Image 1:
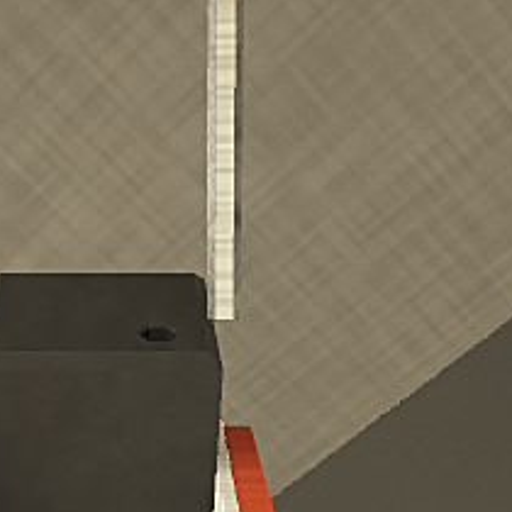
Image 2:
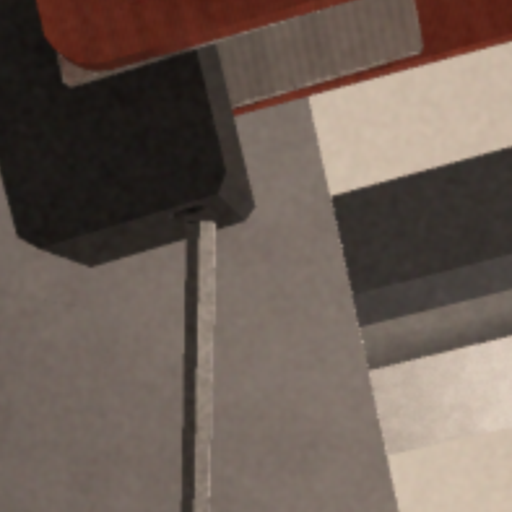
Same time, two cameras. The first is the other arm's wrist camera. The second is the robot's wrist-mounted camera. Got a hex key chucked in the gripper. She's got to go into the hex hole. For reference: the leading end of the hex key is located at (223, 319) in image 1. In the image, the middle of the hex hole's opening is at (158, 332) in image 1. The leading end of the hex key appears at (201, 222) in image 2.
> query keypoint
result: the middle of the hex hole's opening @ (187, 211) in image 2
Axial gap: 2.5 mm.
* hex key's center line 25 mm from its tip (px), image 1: (225, 66)
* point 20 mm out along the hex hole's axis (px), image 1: (164, 147)
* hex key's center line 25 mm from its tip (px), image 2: (196, 463)
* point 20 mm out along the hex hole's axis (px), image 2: (232, 391)
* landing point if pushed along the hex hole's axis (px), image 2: (195, 197)
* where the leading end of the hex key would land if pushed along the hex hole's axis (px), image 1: (222, 341)

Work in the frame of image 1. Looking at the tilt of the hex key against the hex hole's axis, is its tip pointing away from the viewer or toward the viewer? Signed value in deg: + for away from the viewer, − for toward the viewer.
-16

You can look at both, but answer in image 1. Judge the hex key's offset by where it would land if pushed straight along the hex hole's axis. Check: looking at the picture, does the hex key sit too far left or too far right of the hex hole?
Too far right

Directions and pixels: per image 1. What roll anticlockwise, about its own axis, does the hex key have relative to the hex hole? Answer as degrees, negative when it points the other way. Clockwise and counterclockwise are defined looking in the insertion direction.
-4

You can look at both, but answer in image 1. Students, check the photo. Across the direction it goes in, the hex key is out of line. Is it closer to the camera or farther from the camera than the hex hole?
Closer

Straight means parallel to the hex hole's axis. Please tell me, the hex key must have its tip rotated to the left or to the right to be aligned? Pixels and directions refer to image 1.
To the left.

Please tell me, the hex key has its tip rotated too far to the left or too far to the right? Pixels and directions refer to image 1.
Too far to the right.

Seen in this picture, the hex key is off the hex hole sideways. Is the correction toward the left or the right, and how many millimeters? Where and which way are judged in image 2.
Toward the left, 1.1 mm

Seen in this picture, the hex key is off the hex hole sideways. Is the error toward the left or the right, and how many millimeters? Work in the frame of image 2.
Toward the right, 1.1 mm
